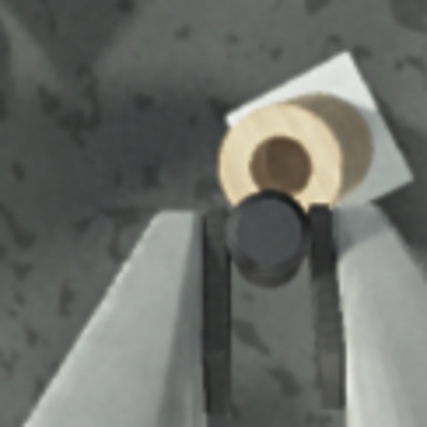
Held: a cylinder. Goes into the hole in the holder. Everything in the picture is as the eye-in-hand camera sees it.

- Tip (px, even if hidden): (268, 254)
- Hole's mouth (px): (280, 167)
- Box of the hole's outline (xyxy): [249, 135, 312, 200]
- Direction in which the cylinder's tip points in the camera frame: [-0.02, 0.18, 0.98]
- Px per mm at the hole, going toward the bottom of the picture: 7.7
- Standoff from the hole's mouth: 10.0 mm
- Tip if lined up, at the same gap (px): (261, 178)
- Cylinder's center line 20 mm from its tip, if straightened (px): (222, 290)
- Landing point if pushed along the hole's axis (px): (287, 240)

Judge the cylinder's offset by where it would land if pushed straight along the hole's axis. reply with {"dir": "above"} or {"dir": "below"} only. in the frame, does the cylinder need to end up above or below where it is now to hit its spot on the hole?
{"dir": "above"}

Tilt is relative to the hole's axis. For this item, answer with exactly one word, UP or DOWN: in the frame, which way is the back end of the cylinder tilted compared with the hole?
UP
